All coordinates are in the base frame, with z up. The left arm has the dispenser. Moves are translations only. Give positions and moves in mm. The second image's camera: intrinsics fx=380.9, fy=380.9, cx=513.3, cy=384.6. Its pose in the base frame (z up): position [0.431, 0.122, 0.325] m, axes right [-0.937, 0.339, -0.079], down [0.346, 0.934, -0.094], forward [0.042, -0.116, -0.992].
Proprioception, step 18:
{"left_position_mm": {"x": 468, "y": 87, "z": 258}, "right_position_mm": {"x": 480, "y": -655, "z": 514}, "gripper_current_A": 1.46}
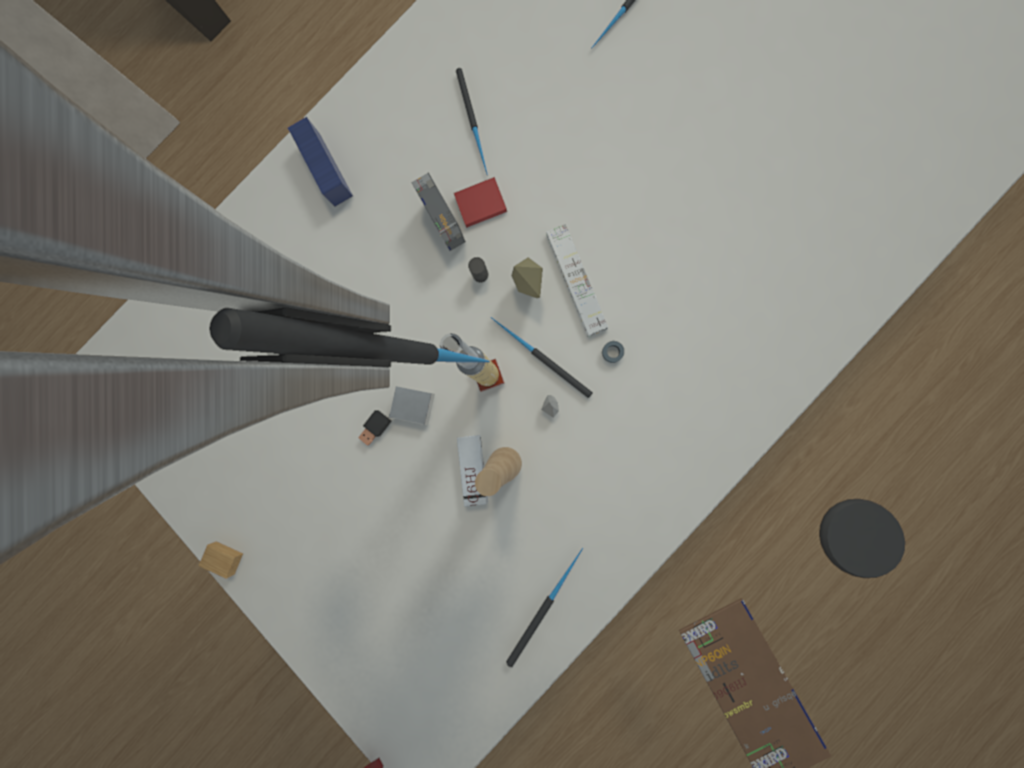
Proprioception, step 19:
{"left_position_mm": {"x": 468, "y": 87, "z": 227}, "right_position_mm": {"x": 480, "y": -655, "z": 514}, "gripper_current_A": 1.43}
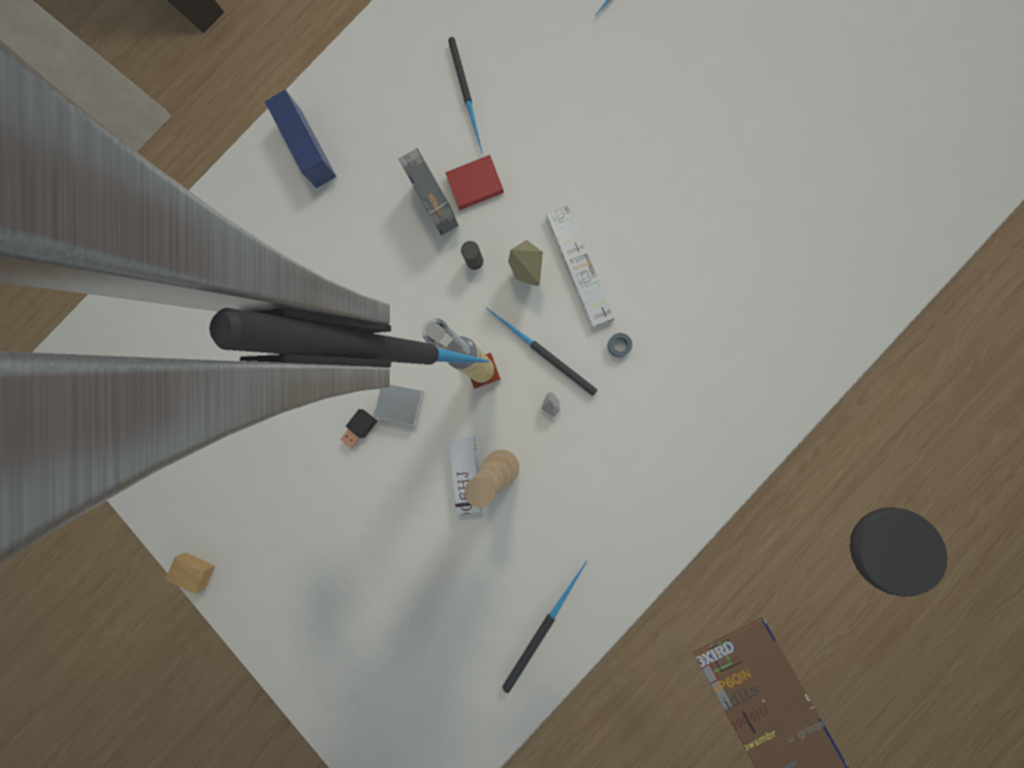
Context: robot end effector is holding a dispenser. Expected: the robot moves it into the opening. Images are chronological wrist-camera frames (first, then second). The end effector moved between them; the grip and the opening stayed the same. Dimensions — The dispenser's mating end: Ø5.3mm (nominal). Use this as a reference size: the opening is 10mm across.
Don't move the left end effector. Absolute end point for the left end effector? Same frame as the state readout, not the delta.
{"x": 468, "y": 87, "z": 227}
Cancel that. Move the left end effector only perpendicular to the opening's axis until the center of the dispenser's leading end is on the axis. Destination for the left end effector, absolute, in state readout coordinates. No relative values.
{"x": 488, "y": 64, "z": 227}
